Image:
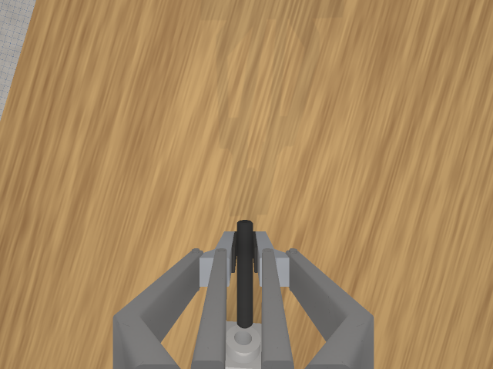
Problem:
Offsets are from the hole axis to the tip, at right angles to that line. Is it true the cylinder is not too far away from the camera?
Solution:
No
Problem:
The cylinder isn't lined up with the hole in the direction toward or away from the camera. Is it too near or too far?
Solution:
Too far
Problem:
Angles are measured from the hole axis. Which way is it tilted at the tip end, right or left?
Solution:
right
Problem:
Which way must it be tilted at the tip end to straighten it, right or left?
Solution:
left
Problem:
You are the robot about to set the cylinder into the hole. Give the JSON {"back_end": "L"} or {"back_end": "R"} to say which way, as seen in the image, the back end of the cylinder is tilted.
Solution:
{"back_end": "L"}
